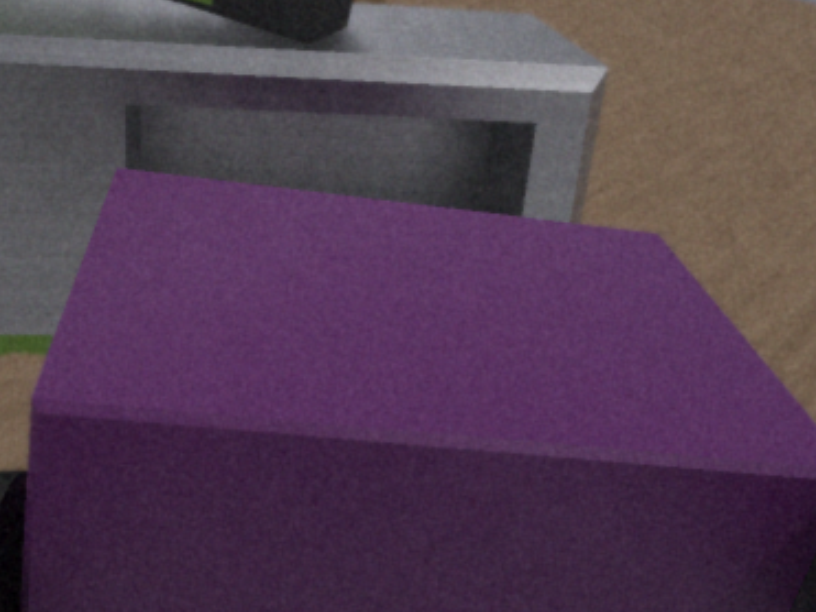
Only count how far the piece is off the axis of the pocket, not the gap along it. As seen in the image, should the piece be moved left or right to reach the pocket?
Left
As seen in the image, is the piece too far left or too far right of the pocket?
Too far right
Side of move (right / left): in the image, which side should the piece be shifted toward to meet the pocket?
Left
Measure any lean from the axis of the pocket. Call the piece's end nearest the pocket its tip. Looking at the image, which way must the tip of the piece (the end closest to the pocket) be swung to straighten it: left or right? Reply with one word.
left
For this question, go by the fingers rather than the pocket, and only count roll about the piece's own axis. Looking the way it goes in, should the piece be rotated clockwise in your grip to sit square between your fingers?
No
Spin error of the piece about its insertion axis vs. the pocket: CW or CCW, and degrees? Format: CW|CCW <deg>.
CW 5
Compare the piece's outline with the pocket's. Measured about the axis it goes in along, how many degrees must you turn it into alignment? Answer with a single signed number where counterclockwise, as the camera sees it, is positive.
+5 degrees
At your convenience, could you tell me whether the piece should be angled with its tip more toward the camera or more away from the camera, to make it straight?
Away
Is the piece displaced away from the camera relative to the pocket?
No
